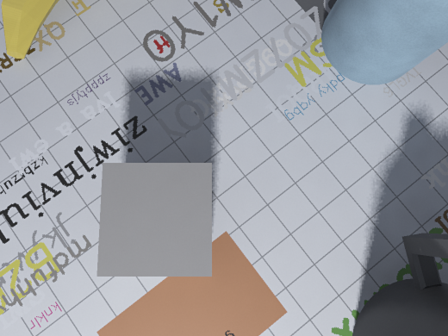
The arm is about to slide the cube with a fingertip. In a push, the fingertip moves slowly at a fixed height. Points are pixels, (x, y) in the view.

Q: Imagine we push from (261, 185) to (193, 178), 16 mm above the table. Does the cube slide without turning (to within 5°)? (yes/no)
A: no

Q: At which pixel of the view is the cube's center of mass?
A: (161, 218)

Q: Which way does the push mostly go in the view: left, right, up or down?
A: left
